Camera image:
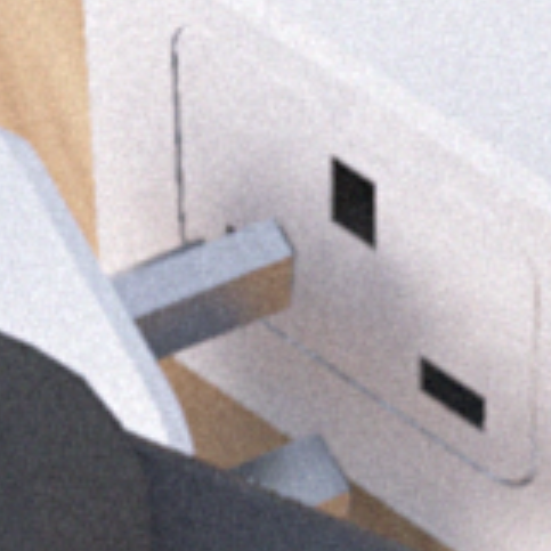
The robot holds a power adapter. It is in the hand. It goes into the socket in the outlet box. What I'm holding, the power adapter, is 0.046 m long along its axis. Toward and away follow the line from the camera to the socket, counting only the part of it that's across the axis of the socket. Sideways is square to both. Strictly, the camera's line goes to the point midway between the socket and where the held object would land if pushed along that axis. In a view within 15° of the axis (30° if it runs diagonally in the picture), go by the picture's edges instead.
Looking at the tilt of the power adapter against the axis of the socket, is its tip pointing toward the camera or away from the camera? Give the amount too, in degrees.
10° toward
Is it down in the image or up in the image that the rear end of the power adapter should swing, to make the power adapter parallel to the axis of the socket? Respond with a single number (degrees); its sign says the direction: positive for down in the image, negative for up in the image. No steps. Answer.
20
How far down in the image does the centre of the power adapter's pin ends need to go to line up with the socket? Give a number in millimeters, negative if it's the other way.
0.8
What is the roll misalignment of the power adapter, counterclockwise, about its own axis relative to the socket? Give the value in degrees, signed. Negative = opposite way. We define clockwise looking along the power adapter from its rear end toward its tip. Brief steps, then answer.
Across its tip, its midline runs from (208, 185) to (359, 440)
Matched to the socket, that would run from (208, 195) to (359, 430)
So it's rolled about 6° clockwise
Final answer: -6
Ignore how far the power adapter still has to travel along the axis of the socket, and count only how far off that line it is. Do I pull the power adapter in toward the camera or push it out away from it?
Pull it in toward the camera, 1.0 mm.
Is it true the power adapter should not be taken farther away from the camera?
Yes
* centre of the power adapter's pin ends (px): (282, 310)
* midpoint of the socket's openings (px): (353, 258)
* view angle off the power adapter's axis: 74°
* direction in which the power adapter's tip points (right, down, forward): [0.87, -0.32, 0.37]
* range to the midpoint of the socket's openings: 48.1 cm
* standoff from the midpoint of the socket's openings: 7.8 mm
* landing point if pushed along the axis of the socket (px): (343, 255)
